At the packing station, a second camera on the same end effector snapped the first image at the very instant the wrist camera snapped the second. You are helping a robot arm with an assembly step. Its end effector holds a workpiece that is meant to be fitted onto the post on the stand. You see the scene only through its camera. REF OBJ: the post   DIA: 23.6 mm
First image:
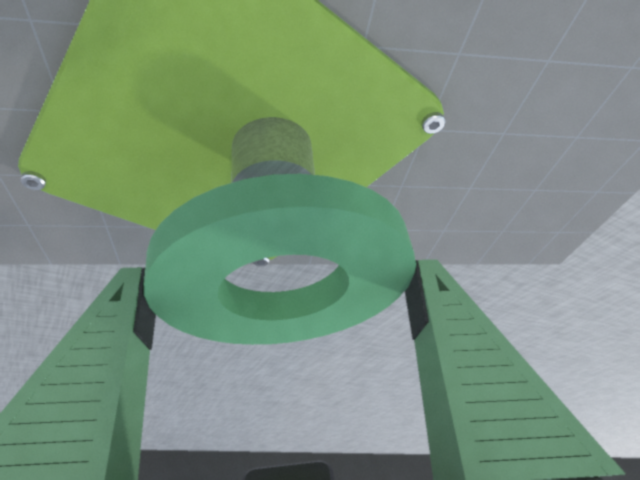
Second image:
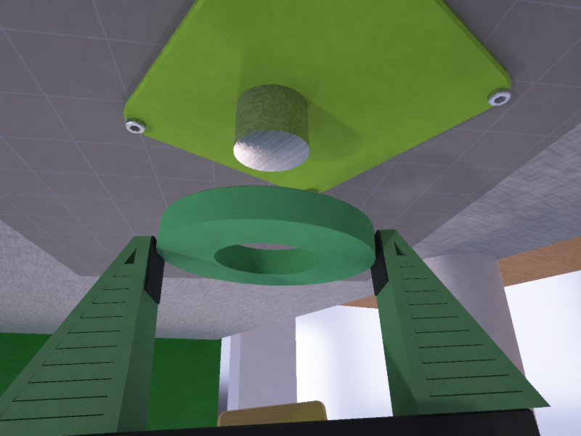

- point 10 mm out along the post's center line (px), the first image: [275, 219]
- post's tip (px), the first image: [274, 190]
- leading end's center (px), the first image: [281, 260]
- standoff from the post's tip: 25.5 mm
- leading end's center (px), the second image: [268, 233]

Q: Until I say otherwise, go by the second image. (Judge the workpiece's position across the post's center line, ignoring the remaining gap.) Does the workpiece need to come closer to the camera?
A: Yes.

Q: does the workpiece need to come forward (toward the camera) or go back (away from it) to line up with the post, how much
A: forward, 3.8 mm
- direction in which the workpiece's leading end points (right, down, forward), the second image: [0.03, -0.91, 0.41]
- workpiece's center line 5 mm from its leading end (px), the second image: [267, 249]
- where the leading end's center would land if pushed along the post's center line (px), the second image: [269, 159]
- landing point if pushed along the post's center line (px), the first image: [276, 181]
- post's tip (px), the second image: [271, 152]
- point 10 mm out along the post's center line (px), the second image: [271, 181]
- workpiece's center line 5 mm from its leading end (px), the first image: [283, 278]
